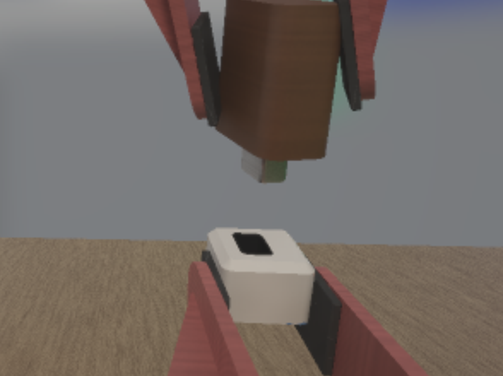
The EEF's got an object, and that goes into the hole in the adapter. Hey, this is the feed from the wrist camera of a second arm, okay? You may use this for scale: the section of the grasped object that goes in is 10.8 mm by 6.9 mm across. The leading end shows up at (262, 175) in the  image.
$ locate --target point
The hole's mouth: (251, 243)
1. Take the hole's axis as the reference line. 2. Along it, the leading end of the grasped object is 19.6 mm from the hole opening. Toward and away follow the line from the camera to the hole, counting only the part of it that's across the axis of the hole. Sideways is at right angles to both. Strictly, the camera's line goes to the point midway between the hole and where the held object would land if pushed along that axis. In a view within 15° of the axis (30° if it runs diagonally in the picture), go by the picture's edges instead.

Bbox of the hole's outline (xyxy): [230, 232, 275, 255]
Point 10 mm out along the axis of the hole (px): (255, 207)
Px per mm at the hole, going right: 4.2
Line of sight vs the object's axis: 70°
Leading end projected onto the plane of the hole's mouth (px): (254, 247)
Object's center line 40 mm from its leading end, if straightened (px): (280, 10)

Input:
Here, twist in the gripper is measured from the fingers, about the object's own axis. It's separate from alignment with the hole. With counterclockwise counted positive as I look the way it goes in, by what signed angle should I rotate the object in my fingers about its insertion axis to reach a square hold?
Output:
-31°

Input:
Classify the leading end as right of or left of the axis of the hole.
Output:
Right

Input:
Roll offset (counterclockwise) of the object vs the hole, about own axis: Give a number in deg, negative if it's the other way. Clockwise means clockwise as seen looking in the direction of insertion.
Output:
+13

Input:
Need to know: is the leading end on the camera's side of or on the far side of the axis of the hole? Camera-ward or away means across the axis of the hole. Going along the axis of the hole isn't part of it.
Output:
Camera's side

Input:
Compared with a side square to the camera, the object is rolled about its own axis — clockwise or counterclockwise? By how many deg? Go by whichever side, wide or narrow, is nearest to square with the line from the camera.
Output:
Counterclockwise, 31°
